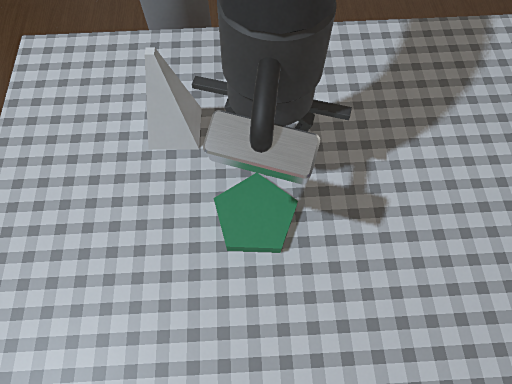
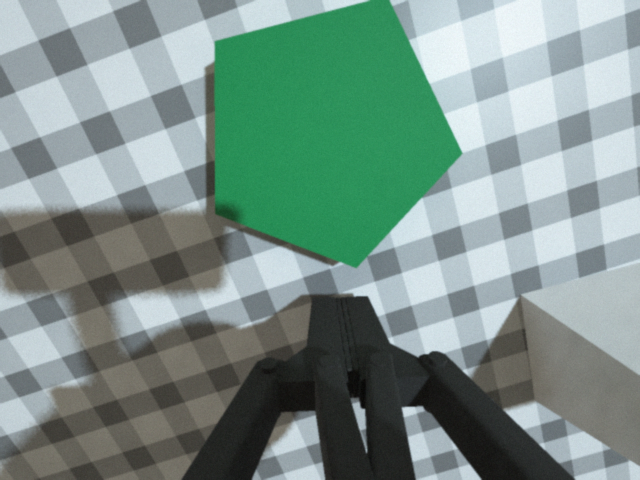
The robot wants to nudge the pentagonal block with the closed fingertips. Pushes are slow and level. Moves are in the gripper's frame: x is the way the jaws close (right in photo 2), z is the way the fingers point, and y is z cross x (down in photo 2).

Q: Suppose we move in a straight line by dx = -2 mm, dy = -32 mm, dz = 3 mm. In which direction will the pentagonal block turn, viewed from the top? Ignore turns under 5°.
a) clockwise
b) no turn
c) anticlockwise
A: b

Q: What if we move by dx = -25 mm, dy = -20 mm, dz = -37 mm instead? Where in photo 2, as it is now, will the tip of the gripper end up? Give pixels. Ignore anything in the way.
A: (249, 324)
